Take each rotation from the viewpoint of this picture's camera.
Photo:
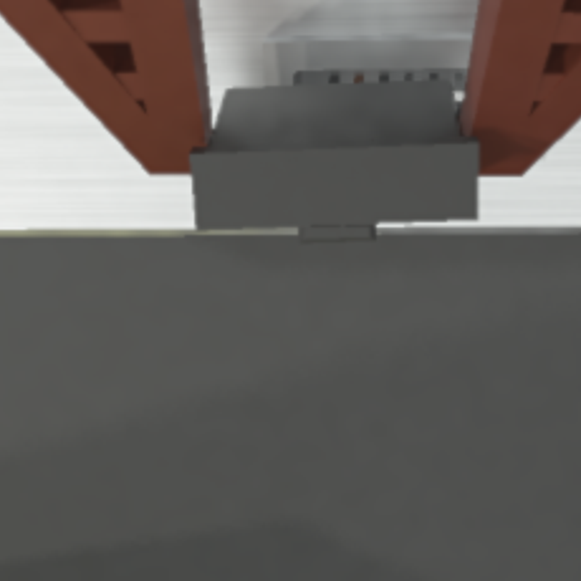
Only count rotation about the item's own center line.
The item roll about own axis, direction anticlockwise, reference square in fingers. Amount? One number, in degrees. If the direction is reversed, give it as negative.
3

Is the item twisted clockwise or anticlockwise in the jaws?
Anticlockwise
